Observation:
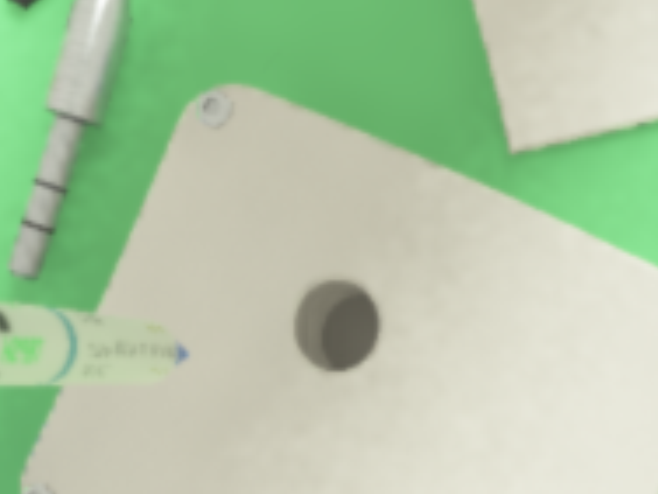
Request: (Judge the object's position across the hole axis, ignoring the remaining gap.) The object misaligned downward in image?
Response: Yes
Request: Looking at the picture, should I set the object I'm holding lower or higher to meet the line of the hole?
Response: higher
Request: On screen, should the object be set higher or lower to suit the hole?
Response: higher
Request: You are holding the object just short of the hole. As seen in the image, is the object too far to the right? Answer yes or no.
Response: No
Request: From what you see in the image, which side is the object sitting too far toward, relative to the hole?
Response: The left
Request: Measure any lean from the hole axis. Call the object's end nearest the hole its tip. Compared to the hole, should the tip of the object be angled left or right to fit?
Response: Right.
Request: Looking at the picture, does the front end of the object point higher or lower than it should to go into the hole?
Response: higher
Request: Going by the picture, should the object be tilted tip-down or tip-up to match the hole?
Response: tip-down
